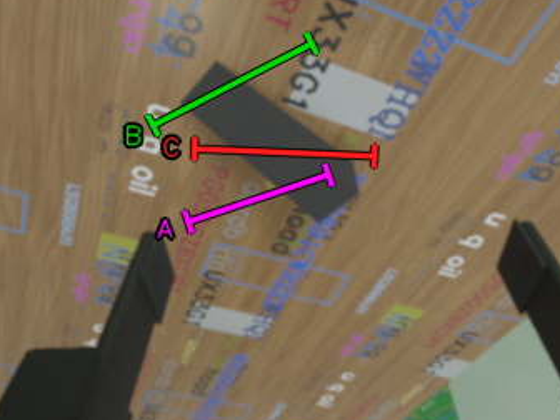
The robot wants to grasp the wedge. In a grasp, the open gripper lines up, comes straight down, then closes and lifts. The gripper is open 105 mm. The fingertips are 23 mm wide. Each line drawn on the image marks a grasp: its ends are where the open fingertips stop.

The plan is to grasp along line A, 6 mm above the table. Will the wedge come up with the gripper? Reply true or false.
false
